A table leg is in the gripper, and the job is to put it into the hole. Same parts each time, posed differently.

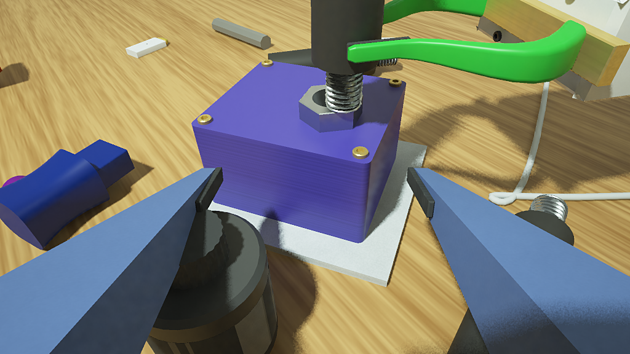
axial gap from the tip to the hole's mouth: 0 mm

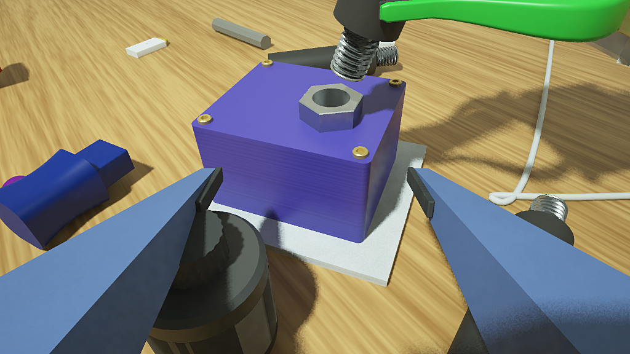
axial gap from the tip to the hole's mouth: 14 mm

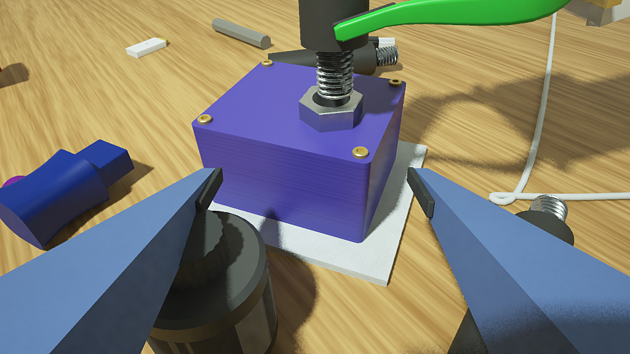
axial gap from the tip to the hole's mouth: 6 mm

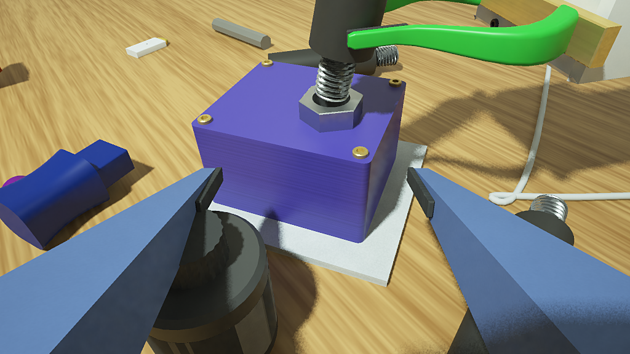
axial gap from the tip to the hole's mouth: 2 mm

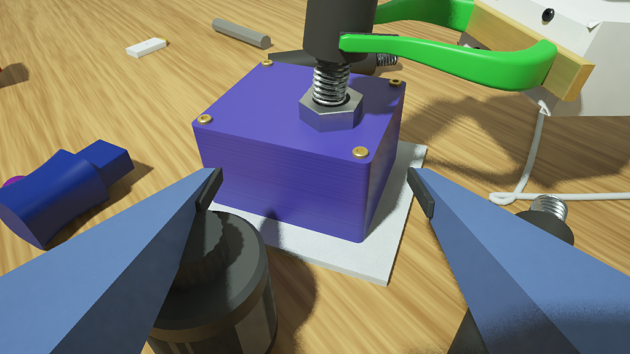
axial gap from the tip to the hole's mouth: 1 mm

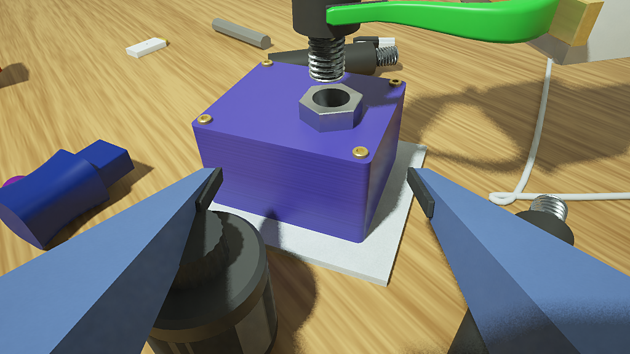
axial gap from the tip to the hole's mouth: 10 mm

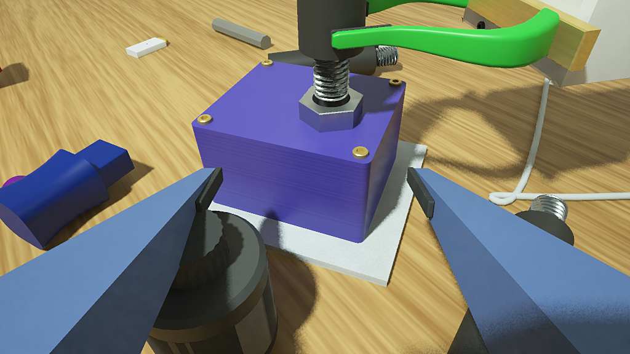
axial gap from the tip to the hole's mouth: 2 mm

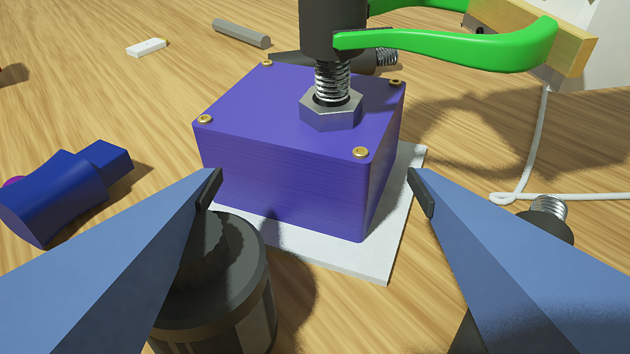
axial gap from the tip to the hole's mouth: 2 mm
